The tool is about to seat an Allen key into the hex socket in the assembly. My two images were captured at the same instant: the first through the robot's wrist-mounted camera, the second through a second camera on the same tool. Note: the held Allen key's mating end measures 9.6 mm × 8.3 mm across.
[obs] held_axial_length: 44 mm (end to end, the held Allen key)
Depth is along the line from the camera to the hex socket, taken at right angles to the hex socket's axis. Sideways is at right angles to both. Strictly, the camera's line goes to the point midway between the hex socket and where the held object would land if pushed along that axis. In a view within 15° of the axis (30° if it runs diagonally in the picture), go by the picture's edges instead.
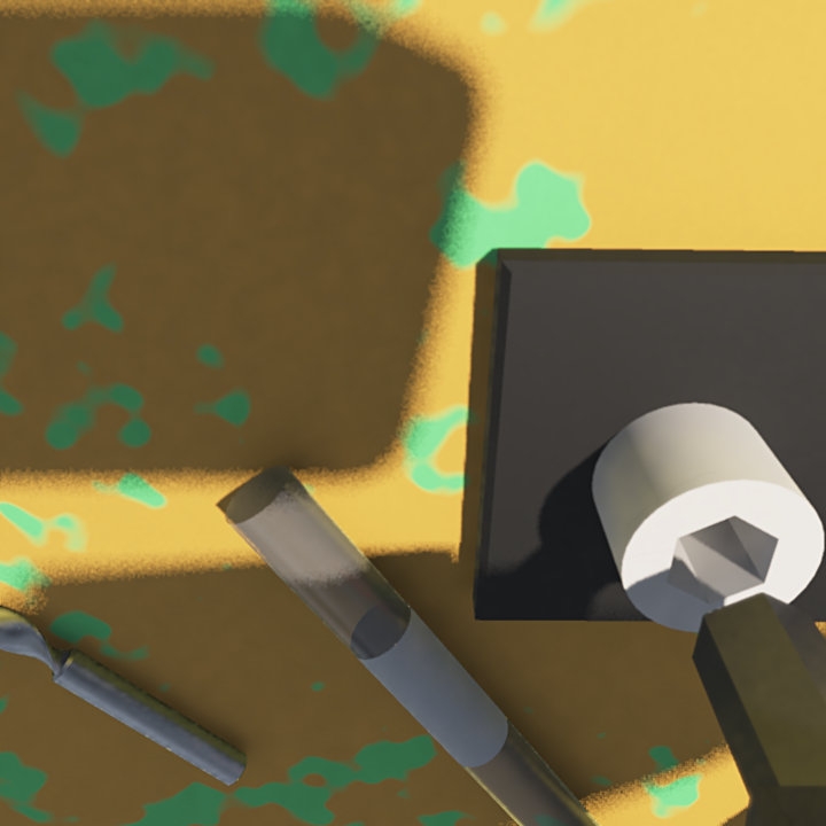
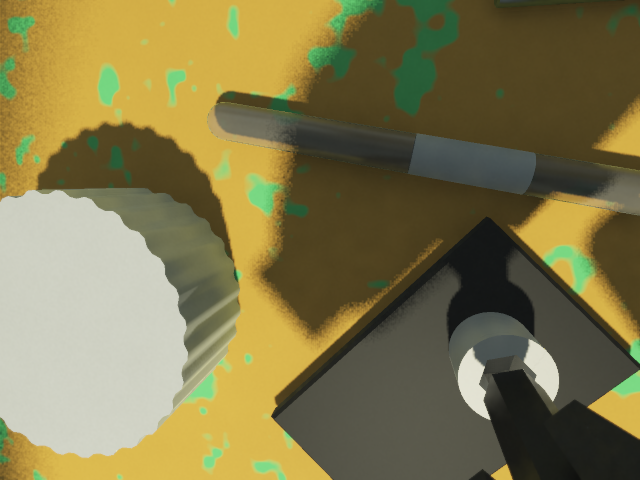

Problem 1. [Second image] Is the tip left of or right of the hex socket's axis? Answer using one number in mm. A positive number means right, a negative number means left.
-0.4

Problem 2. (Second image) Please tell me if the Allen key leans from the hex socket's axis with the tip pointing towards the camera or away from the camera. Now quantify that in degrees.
1° away

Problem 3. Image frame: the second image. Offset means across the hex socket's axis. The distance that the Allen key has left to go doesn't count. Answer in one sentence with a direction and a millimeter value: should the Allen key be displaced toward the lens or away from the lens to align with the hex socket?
It should be displaced 1.4 mm away from the lens.

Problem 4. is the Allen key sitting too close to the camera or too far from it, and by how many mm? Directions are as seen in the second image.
too close to the camera, 1.4 mm

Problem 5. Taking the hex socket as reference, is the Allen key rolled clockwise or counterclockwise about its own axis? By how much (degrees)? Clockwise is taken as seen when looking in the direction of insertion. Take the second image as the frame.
1° counterclockwise

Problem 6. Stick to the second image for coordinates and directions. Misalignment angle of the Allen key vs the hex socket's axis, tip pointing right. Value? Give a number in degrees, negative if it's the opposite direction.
1
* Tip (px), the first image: x=746, y=630
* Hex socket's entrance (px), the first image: x=721, y=561
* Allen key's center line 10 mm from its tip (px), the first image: x=802, y=740
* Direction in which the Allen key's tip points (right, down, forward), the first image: [-0.02, -0.52, 0.85]
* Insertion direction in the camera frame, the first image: [-0.01, -0.51, 0.86]
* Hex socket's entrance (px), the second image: x=507, y=379
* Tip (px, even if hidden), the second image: x=512, y=393
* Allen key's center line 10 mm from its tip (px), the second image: x=531, y=430
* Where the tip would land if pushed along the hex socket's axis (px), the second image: x=501, y=374
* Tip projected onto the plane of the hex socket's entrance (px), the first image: x=718, y=573

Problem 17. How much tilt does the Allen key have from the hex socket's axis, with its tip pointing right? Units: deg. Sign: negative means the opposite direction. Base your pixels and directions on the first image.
0

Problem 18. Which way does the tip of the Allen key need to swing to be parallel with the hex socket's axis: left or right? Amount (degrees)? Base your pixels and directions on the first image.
0°
